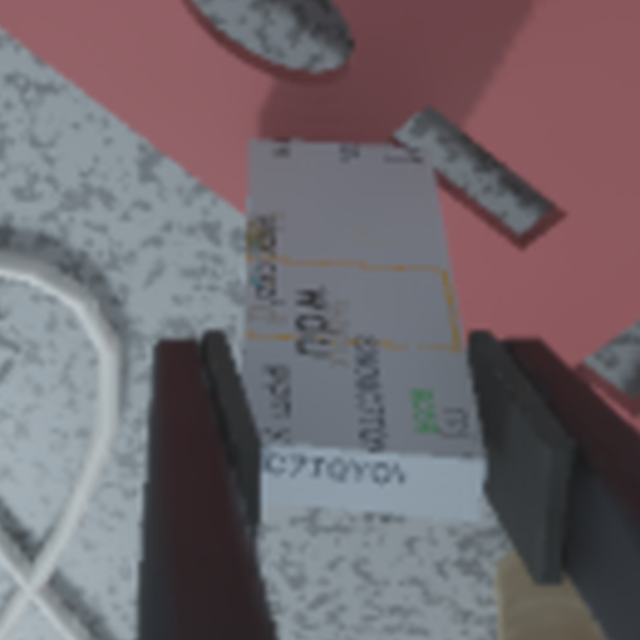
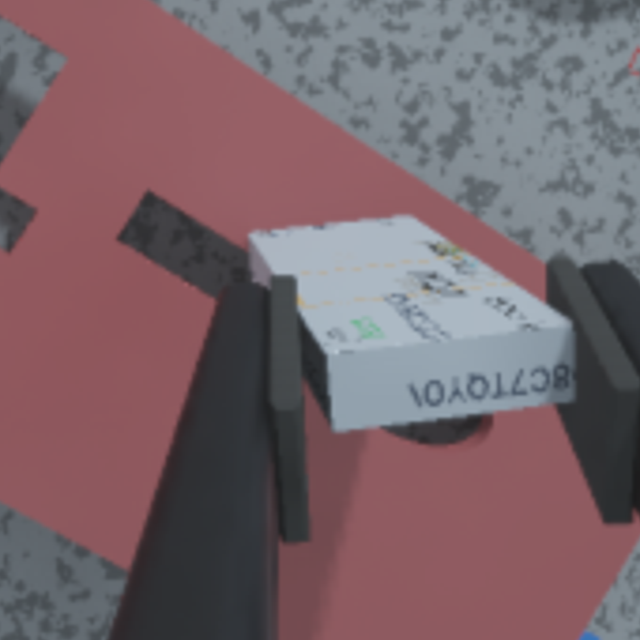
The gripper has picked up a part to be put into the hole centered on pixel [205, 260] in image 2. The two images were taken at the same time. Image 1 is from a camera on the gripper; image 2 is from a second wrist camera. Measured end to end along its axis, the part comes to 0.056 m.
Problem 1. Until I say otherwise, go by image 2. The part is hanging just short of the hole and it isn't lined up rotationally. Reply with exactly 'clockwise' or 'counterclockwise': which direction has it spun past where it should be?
counterclockwise
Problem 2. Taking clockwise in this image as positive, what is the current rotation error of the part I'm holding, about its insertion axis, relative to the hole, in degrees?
-38°
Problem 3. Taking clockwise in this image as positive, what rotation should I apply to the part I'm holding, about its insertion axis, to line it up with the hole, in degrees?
+38°
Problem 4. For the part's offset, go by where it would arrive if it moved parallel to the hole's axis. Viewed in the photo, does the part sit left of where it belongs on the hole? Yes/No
No
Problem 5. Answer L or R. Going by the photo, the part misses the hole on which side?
R
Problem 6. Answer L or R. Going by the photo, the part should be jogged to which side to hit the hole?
L
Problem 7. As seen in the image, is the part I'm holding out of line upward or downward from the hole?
upward
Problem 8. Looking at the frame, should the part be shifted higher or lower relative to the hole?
Lower
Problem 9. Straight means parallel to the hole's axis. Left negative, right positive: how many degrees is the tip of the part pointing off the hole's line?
4°
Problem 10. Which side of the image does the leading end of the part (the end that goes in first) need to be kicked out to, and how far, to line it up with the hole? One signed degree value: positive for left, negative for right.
4°
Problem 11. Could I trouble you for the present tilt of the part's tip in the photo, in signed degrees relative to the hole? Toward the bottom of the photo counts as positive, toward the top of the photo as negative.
-5°
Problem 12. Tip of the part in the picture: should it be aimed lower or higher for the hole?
lower
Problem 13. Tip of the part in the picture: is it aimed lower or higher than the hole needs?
higher
